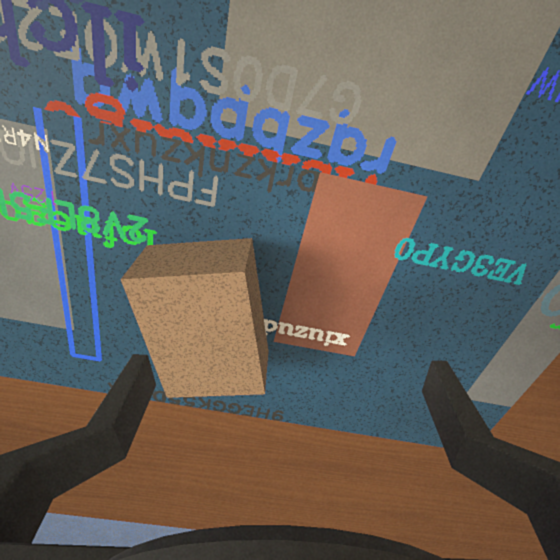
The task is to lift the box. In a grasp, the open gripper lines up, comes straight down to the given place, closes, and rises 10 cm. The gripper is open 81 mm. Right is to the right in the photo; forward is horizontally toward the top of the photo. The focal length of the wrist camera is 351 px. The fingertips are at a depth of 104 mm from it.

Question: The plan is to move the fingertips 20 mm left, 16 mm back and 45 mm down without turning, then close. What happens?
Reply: It's held firmly, and lifts cleanly.
